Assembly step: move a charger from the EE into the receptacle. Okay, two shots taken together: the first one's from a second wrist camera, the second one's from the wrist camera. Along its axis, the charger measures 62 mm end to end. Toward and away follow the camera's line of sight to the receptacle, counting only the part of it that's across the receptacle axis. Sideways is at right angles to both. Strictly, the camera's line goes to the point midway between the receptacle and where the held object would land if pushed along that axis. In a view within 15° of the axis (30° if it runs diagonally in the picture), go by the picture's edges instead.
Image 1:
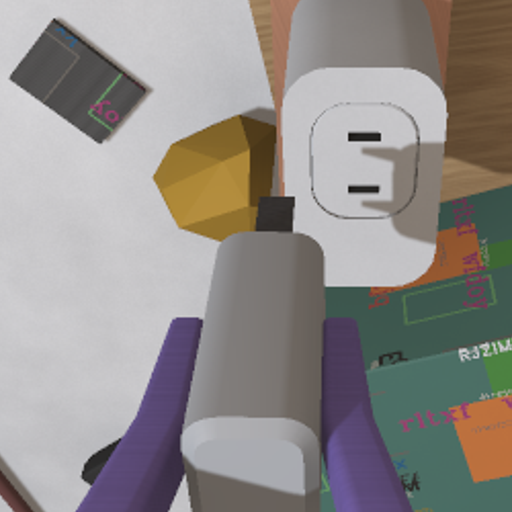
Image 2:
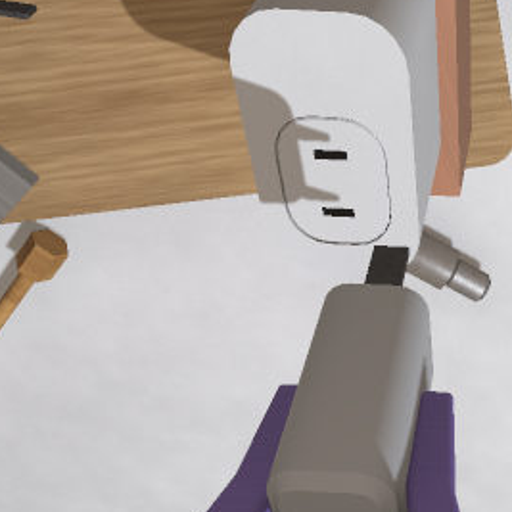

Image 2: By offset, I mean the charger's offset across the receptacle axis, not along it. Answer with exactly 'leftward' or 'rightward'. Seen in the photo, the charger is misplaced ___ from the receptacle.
rightward
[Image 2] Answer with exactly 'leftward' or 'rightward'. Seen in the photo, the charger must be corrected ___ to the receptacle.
leftward
